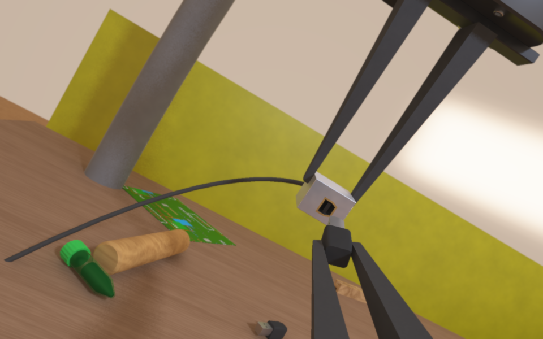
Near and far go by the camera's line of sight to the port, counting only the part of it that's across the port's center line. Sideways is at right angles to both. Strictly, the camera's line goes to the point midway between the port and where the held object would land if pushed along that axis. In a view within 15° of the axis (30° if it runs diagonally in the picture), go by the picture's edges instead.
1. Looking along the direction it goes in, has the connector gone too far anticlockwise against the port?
Yes
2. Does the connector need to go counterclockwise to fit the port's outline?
No
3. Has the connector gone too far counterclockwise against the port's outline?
Yes
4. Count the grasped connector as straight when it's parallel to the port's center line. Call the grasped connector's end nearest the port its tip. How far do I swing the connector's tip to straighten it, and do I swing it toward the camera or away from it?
3°, away from the camera
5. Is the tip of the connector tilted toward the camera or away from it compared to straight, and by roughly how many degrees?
Toward the camera, 3°
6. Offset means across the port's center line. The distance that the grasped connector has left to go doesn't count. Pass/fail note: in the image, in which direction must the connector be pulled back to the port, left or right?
Left
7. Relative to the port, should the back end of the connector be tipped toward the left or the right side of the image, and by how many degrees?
Toward the right side, 8 degrees
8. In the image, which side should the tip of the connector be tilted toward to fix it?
Left
